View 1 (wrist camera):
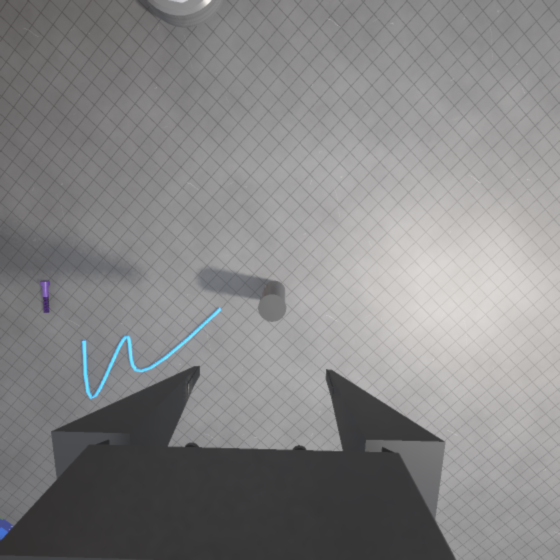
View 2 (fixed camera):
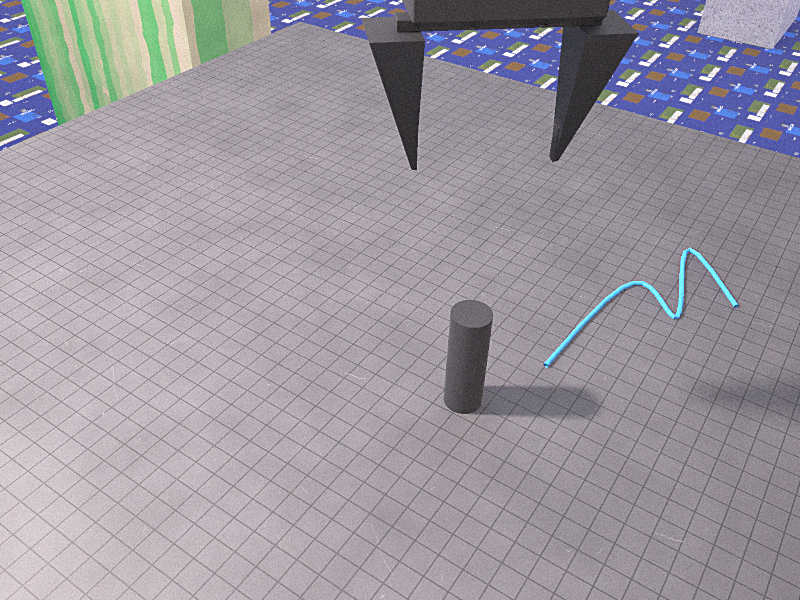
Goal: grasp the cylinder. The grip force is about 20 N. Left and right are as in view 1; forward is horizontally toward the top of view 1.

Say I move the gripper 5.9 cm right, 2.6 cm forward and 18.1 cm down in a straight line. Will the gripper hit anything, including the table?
Yes
